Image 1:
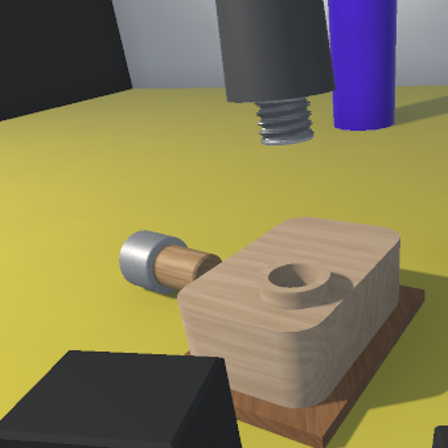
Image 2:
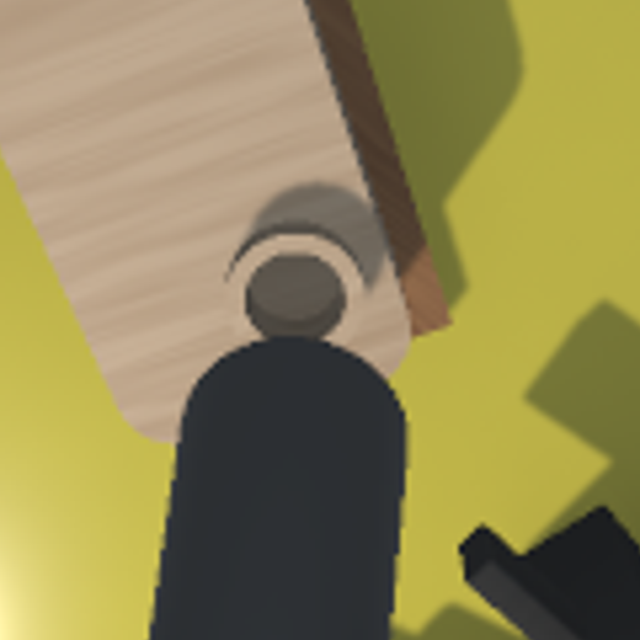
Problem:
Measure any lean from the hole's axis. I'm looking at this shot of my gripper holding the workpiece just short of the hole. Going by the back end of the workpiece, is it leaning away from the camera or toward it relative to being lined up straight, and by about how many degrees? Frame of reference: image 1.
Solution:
Away from the camera, 3°
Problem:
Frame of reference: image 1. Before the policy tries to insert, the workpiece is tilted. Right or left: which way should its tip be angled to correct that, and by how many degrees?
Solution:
Left, 2 degrees
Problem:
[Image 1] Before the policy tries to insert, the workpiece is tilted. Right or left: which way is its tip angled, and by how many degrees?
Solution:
Right, 2 degrees
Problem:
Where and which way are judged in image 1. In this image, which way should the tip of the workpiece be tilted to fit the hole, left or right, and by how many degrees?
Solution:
Left, 2 degrees
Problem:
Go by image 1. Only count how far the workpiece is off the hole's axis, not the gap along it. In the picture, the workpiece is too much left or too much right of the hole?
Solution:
Too much right
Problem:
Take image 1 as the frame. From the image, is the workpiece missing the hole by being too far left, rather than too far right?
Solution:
No
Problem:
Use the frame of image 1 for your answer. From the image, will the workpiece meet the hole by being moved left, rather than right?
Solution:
Yes
